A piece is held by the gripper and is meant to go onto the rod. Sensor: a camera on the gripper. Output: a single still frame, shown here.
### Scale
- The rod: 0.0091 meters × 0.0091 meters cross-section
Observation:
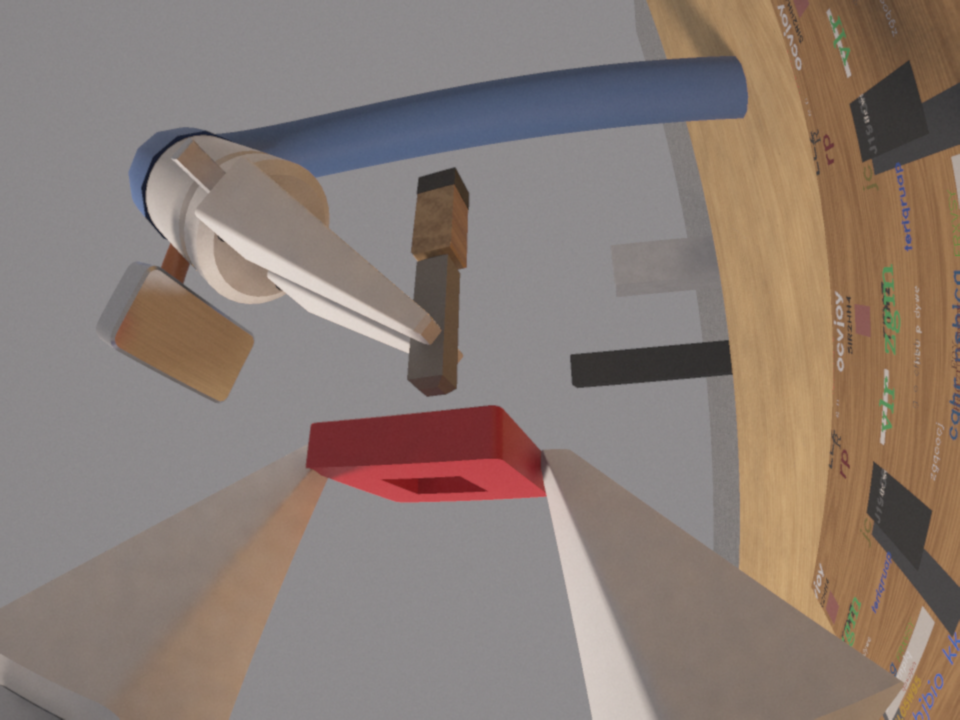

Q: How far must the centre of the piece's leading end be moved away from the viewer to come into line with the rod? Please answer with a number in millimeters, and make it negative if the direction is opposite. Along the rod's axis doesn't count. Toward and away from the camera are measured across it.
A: -4
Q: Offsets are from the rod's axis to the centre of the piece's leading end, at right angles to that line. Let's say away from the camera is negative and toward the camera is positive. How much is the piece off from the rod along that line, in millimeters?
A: -4 mm
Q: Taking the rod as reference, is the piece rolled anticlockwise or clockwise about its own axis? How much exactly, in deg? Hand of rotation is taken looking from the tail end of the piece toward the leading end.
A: 0.0°
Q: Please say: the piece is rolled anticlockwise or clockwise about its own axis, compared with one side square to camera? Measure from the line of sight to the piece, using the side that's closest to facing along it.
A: Anticlockwise
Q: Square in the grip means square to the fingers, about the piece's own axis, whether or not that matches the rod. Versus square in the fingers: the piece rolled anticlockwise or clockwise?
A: Anticlockwise
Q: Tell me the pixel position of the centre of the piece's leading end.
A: [438, 443]
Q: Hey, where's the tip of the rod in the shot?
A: [432, 392]
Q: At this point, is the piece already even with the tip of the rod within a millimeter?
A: No
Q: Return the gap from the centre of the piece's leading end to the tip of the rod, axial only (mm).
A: 12 mm
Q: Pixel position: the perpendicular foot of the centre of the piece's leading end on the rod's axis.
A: [430, 439]
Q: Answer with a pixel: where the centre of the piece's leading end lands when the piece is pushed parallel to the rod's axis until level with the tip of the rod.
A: [439, 398]
